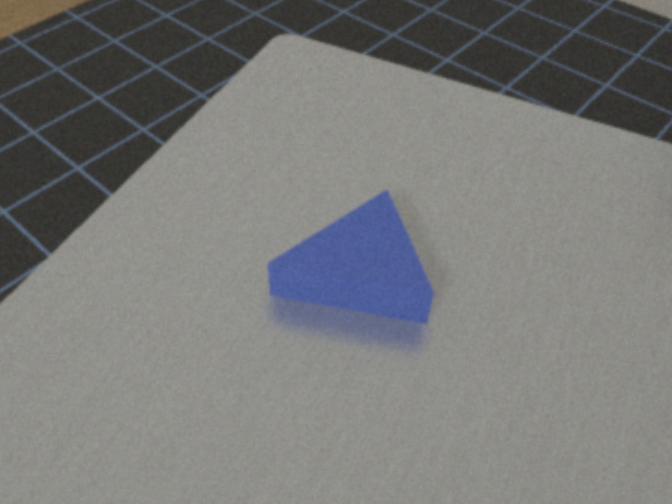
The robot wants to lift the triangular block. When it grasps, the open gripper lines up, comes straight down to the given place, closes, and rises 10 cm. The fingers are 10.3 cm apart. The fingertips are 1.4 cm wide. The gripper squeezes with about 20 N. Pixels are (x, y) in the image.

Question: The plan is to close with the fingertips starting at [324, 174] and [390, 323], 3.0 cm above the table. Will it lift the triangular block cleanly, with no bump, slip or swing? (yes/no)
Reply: no
